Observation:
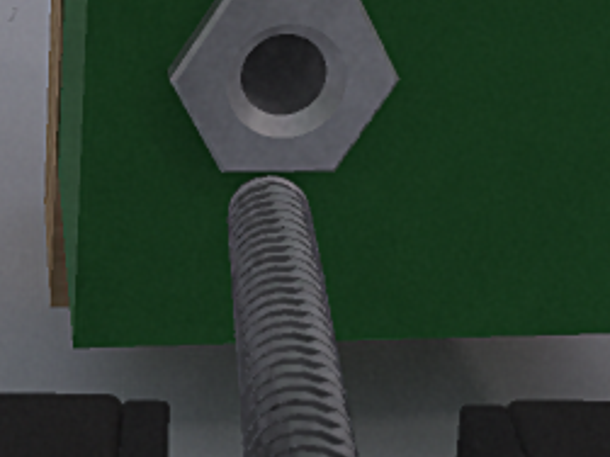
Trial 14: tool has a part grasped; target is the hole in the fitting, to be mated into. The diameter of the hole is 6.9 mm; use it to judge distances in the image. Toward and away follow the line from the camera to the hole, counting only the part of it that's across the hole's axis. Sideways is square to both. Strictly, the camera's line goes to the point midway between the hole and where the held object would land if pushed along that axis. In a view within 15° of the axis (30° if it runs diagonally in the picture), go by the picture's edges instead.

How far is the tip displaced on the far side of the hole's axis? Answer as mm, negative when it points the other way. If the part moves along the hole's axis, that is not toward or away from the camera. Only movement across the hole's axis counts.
4.0

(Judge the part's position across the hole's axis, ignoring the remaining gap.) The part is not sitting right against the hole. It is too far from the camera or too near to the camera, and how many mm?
Too far from the camera, by 4.0 mm.

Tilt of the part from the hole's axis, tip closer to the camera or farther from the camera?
farther

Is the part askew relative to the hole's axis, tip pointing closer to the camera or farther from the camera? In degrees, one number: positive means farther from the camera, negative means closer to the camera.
4

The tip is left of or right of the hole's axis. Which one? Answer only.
left

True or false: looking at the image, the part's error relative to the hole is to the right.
False

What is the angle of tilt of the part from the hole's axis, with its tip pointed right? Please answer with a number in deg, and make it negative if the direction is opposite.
6

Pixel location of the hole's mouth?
(287,81)

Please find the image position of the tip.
(268,211)

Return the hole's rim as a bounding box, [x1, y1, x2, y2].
[243, 40, 330, 122]

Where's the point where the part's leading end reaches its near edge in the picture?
(253,177)

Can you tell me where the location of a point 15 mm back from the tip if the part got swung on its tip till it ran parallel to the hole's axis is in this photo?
(315,333)

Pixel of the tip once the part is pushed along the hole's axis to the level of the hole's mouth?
(245,150)

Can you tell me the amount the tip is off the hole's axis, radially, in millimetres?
6.5
